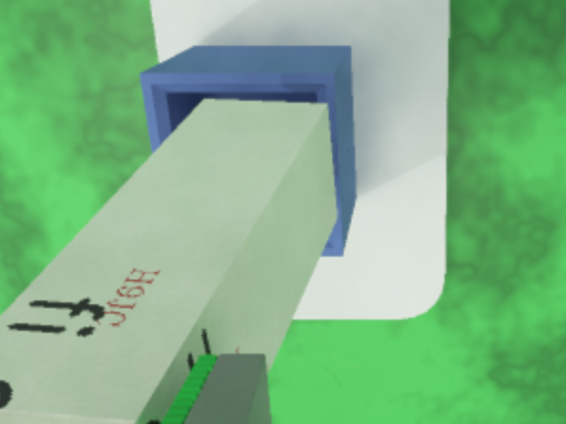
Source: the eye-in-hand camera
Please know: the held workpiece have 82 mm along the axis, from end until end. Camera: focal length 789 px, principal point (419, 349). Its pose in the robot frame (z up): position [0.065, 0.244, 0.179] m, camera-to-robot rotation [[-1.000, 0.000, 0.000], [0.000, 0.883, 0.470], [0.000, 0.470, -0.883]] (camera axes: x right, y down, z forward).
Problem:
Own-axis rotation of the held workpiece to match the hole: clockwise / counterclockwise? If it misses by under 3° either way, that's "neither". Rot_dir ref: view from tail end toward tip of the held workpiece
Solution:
neither

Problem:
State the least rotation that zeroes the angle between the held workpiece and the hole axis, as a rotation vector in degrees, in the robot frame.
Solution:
[10, -8, 0]

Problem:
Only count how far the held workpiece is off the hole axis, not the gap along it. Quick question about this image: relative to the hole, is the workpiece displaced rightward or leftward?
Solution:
It's displaced rightward.

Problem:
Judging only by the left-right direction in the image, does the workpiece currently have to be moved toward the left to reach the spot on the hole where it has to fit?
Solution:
Yes

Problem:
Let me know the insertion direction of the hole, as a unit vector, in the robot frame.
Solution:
[0.00, 0.00, -1.00]

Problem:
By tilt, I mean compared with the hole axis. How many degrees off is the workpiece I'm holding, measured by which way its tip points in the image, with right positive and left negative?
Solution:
7.8°

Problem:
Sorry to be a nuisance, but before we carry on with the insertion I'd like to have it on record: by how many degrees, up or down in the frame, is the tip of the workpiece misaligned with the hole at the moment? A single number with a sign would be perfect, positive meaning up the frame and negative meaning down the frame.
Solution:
+10.4°

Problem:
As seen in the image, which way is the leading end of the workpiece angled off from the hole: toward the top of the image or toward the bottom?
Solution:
top

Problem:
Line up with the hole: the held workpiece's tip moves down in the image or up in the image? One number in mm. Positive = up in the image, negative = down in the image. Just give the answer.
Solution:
-4.0

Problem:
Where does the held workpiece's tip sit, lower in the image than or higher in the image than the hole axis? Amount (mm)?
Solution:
Higher, 4.0 mm

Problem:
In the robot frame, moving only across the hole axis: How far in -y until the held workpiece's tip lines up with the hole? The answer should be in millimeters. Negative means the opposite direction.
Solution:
-4.0

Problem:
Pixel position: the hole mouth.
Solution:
(246, 169)

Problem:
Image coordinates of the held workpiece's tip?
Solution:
(273, 160)

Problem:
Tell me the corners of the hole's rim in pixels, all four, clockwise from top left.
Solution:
(162, 94), (315, 94), (323, 239), (184, 239)

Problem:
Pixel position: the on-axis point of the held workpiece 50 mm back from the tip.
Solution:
(172, 316)

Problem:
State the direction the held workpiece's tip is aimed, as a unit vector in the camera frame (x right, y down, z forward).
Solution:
[0.14, -0.62, 0.78]

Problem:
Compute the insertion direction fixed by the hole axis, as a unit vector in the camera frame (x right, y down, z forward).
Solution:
[0.00, -0.47, 0.88]

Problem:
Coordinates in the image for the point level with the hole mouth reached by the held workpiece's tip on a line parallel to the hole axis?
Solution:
(280, 149)
